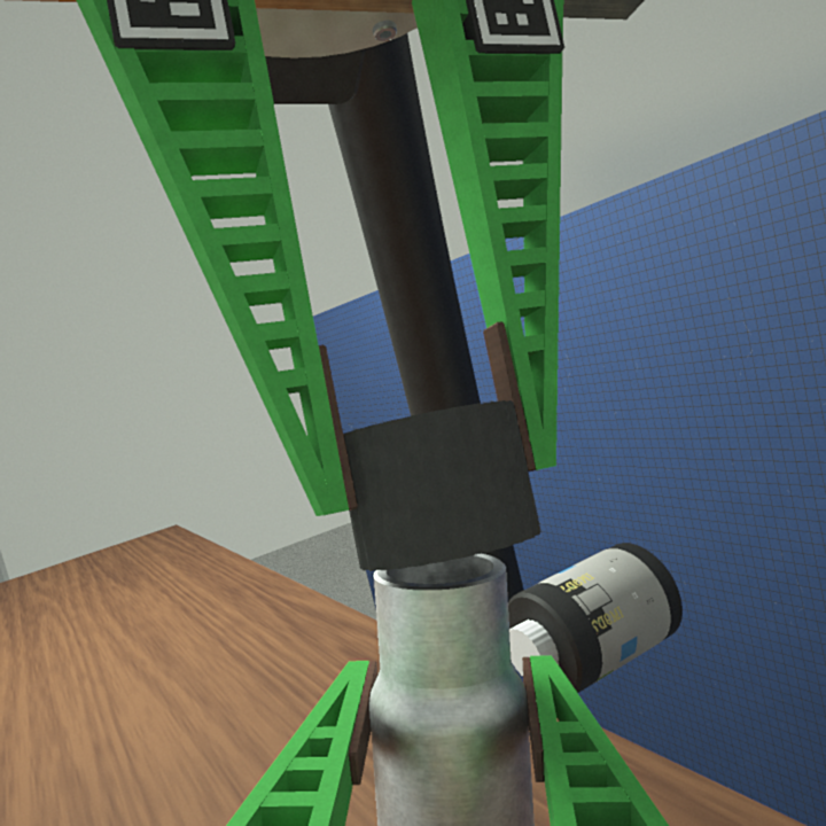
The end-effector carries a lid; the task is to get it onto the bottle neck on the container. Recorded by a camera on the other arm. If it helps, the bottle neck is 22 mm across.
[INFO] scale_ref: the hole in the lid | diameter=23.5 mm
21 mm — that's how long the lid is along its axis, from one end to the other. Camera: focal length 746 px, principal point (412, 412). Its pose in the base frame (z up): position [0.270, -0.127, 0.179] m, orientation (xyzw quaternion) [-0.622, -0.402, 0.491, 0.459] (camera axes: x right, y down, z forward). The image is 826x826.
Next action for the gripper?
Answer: Tilt the lid's back end 8° to the right and 8° toward the viewer, pivoting on its leading end. Shift the lid 1.9 mm to the left and 6.3 mm away from the viewer. Then guide it straight on.

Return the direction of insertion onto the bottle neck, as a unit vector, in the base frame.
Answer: [0.00, -0.18, -0.98]

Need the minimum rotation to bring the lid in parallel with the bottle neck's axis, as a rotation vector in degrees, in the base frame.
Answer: [-6, 9, -2]

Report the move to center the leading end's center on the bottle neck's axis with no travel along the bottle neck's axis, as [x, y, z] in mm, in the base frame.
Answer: [-6.6, -0.5, 0.1]

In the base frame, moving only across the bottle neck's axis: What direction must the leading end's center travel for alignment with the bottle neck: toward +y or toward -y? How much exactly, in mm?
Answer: 0.5 mm -y

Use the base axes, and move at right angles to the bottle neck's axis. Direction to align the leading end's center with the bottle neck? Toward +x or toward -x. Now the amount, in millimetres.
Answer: 6.6 mm -x
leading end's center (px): (450, 549)
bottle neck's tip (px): (439, 567)
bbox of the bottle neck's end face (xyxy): [376, 551, 502, 586]
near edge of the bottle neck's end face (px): (440, 586)
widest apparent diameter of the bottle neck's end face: 126 px
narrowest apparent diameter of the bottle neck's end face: 34 px
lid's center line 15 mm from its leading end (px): (431, 456)
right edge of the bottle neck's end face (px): (502, 564)
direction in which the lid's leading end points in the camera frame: [0.20, 0.98, -0.08]
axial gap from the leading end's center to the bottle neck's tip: 4.6 mm
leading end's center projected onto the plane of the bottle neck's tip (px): (452, 577)
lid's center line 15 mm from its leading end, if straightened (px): (444, 455)
